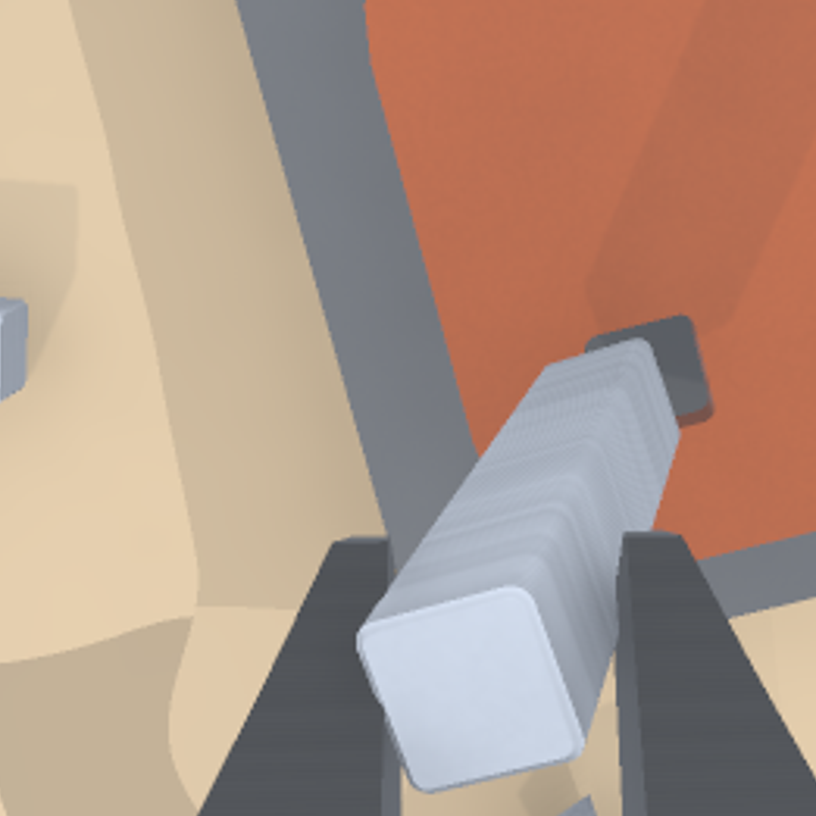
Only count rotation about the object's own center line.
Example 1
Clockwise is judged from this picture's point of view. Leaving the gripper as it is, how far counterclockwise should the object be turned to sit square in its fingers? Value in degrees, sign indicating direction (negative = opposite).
-18.7

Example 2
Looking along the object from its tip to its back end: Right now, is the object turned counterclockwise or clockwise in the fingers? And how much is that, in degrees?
clockwise, 18.7 deg

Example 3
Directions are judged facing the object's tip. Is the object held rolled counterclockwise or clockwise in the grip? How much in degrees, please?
clockwise, 18.7 deg
